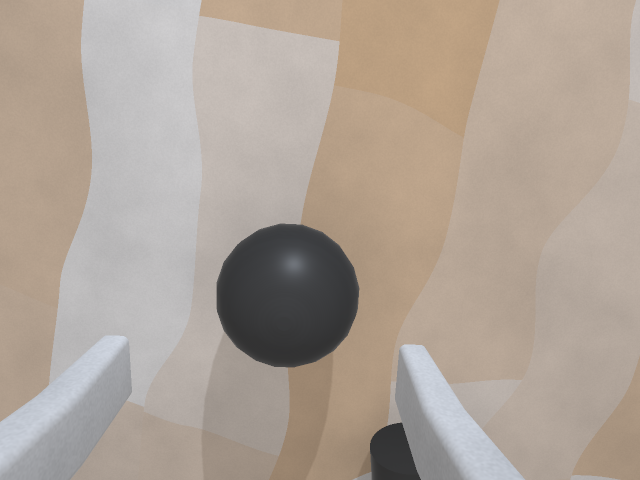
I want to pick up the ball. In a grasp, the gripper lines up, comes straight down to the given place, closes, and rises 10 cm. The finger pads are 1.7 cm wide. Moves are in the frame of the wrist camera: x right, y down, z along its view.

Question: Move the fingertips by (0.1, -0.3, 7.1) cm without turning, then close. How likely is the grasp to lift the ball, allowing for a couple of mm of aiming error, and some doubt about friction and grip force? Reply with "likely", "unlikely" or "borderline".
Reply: borderline

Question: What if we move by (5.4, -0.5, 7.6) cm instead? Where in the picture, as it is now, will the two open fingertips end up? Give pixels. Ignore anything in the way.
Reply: (332, 304) and (495, 310)

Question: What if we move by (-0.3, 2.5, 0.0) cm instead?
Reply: (117, 464) and (384, 470)

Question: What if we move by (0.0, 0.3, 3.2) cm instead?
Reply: (170, 348) and (381, 354)

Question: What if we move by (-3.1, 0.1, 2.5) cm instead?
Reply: (64, 348) and (286, 355)

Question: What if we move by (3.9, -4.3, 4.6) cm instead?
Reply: (293, 210) and (485, 217)

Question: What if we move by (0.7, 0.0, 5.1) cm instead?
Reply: (207, 329) and (394, 335)

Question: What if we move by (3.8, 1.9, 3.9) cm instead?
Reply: (289, 391) and (490, 397)
